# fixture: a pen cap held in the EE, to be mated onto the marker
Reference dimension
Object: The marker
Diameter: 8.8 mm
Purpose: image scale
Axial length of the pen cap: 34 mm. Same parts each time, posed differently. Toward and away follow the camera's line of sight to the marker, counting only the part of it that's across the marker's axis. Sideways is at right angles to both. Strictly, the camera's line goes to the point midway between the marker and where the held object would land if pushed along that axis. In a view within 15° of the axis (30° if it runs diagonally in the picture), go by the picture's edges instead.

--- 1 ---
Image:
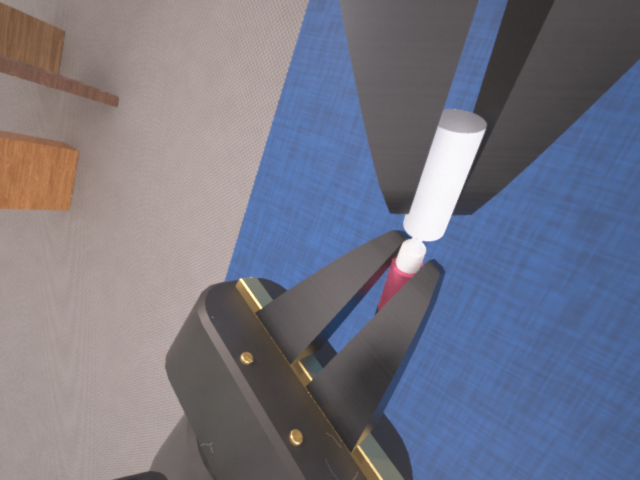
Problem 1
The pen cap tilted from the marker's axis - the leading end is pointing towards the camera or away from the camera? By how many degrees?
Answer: Towards, 1.5°
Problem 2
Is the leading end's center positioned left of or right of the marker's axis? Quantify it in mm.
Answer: 0 mm
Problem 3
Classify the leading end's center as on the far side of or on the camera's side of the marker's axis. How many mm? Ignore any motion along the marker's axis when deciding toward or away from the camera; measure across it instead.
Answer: Camera's side, 1 mm
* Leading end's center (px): (423, 227)
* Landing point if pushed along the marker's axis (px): (418, 240)
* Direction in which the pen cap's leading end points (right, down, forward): [-0.01, 0.69, 0.72]

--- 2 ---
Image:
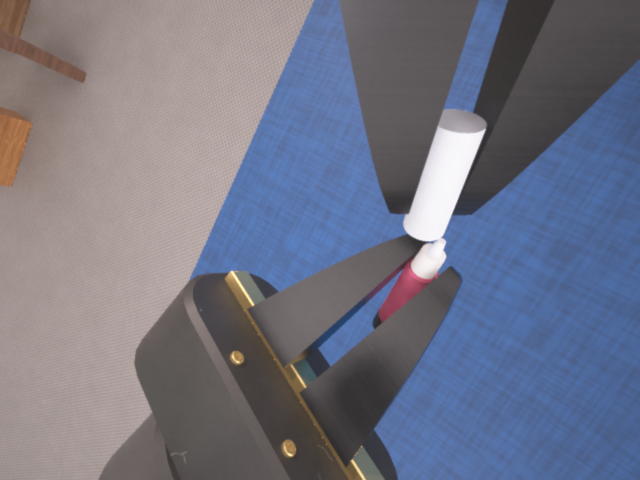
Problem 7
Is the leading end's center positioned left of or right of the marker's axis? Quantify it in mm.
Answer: Left, 7 mm
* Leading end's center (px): (423, 227)
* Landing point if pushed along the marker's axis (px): (419, 233)
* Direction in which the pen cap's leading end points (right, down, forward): [-0.01, 0.69, 0.72]

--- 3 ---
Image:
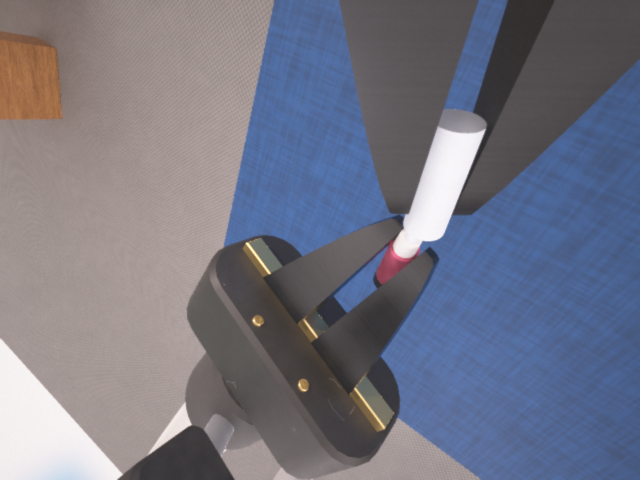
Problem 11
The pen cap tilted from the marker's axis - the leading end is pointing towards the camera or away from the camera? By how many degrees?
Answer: Towards, 16.3°
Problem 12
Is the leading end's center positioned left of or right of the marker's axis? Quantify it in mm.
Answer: Right, 2 mm
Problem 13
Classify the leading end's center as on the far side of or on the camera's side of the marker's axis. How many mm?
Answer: Camera's side, 2 mm
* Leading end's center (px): (423, 227)
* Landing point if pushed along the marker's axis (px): (416, 237)
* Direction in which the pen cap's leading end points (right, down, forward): [-0.01, 0.69, 0.72]

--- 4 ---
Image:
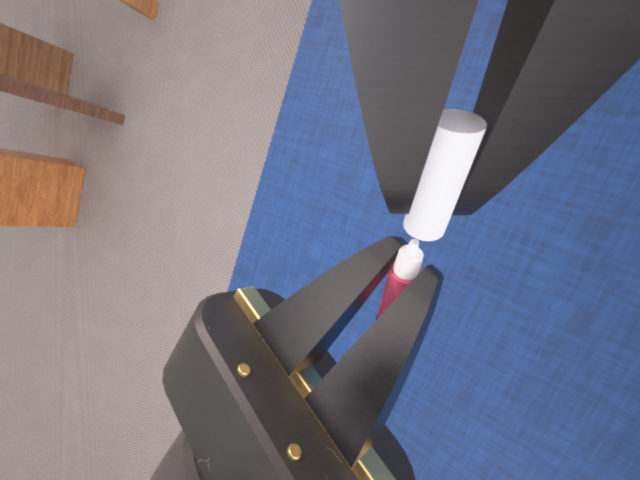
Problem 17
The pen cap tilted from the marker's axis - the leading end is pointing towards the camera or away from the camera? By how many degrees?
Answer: 0.0°
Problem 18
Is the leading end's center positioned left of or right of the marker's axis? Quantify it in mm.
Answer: Right, 1 mm
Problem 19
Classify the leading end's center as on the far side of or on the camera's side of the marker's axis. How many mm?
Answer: Far side, 1 mm
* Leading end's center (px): (423, 227)
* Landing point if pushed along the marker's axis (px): (419, 240)
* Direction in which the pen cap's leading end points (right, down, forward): [-0.01, 0.69, 0.72]
